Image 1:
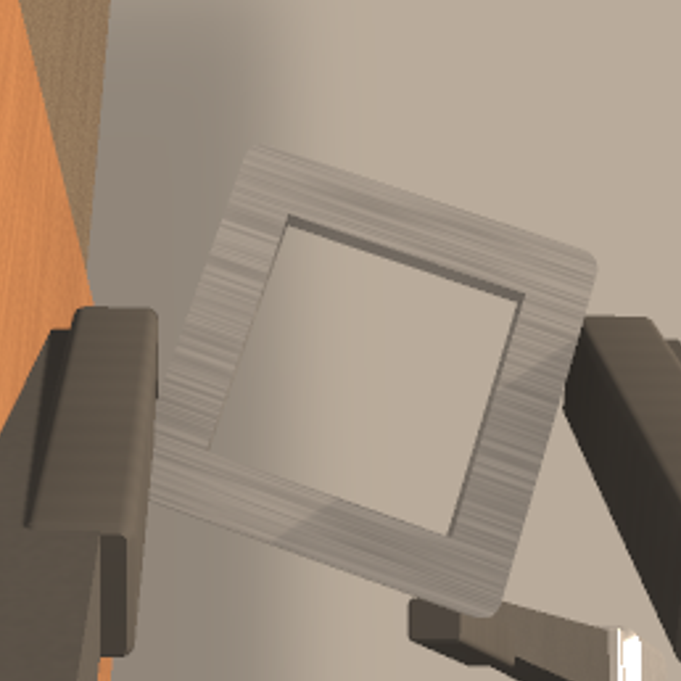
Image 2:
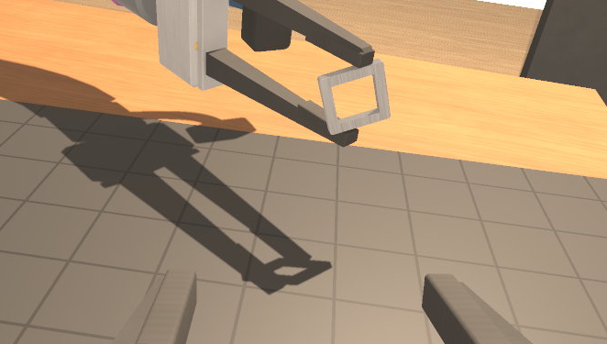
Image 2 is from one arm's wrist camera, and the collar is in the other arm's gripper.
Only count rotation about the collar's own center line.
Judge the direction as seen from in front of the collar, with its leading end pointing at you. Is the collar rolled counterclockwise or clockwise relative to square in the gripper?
counterclockwise

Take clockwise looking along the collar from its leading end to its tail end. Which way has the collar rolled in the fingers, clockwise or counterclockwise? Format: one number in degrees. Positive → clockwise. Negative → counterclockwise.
-18
